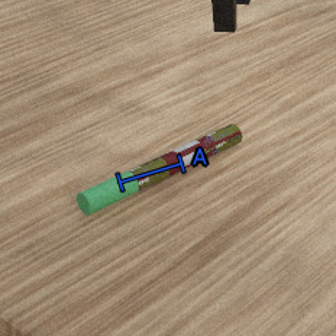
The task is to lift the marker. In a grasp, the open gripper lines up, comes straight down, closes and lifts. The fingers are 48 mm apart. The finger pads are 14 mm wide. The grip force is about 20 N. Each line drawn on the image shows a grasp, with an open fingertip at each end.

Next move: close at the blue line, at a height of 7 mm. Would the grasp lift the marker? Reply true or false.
false
